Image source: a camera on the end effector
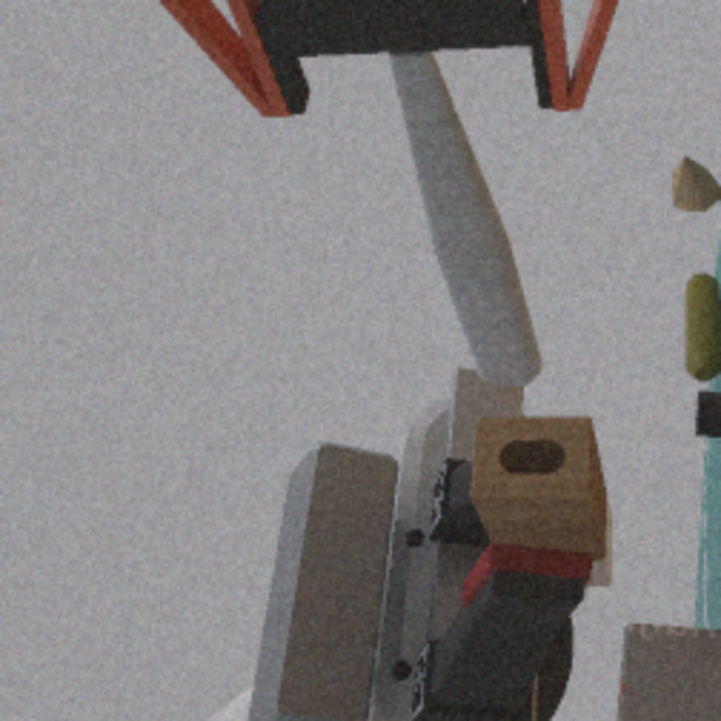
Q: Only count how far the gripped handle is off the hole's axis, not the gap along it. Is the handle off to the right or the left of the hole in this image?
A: The right
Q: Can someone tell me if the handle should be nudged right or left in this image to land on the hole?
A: It should be nudged left.
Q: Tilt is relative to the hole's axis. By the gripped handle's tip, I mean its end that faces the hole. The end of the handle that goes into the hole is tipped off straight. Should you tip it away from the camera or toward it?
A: away
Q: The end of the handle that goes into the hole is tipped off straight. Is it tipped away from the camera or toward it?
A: toward
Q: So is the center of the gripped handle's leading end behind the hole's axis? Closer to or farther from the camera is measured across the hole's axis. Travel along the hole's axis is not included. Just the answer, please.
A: Yes
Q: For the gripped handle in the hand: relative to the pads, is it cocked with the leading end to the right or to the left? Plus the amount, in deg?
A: 2° right
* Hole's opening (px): (532, 456)
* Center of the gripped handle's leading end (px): (513, 377)
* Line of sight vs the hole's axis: 25°
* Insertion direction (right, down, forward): [0.05, 0.55, 0.83]
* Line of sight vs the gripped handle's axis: 30°
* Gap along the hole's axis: 25 mm
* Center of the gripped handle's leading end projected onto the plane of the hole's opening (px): (532, 436)
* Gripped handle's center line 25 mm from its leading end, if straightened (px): (491, 307)
